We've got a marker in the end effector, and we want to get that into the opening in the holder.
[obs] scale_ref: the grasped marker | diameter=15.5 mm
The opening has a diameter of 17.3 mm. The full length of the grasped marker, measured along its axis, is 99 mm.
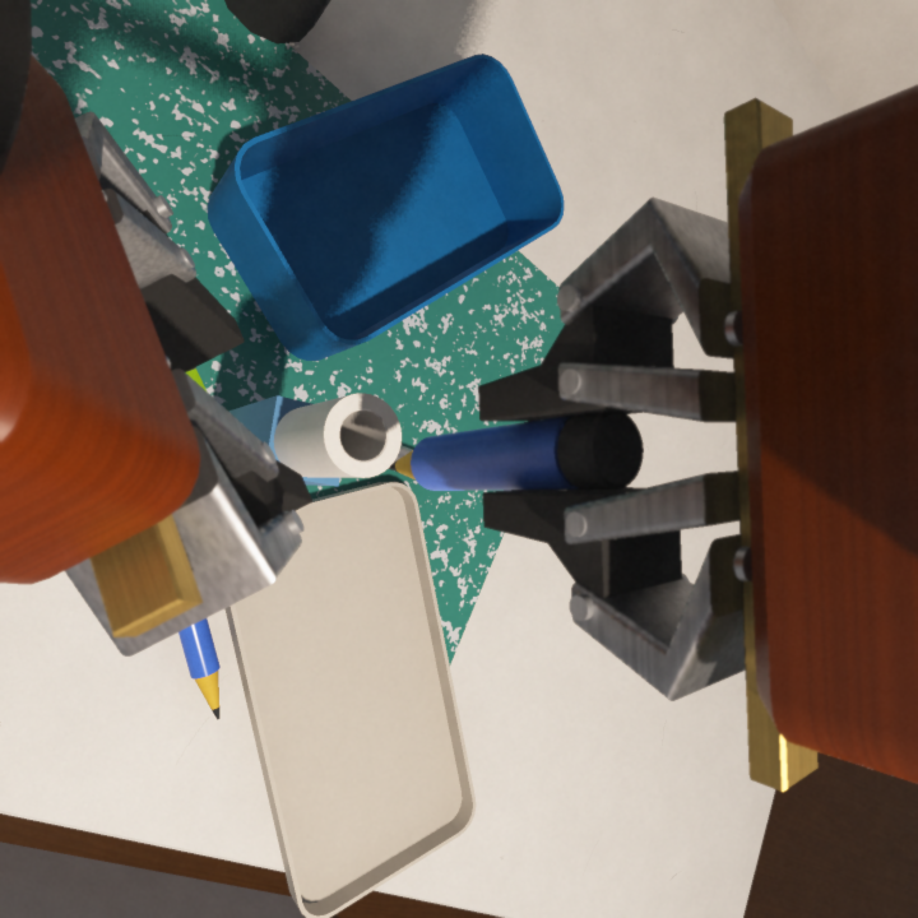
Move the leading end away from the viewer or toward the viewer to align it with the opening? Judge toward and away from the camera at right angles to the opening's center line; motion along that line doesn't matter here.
Toward
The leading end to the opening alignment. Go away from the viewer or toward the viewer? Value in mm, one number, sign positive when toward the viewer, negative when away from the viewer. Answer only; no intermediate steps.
0.9
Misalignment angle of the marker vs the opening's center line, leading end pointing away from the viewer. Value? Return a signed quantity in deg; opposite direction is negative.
1
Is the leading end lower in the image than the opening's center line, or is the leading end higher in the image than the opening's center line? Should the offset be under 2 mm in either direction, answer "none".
Lower
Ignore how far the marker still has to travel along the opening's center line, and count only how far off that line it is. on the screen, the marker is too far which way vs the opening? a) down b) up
a
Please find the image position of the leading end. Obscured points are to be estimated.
(392, 466)
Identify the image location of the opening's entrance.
(364, 435)
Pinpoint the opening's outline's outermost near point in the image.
(340, 436)
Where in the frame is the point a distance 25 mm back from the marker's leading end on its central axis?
(430, 463)
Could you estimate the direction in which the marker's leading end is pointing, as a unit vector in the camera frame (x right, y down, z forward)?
[-0.53, 0.04, 0.85]
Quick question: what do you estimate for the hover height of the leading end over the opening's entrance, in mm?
17.4
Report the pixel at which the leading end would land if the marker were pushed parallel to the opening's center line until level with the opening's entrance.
(368, 467)
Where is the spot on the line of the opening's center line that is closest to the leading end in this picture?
(387, 432)
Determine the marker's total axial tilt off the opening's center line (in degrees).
2
